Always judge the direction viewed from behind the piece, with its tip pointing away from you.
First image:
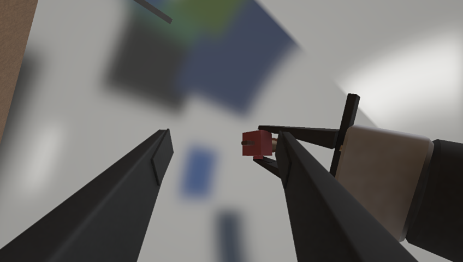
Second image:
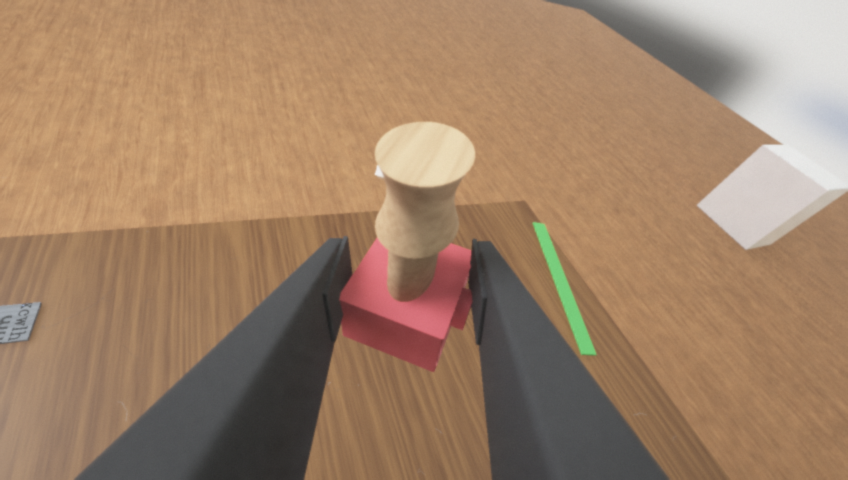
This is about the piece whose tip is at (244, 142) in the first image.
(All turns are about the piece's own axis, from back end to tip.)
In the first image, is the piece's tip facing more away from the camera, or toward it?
toward

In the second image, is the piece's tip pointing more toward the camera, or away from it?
away

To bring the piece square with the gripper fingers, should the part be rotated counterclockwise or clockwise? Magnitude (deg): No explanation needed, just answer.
counterclockwise, 19.3°

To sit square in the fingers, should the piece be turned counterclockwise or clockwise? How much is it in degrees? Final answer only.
counterclockwise, 19.3°
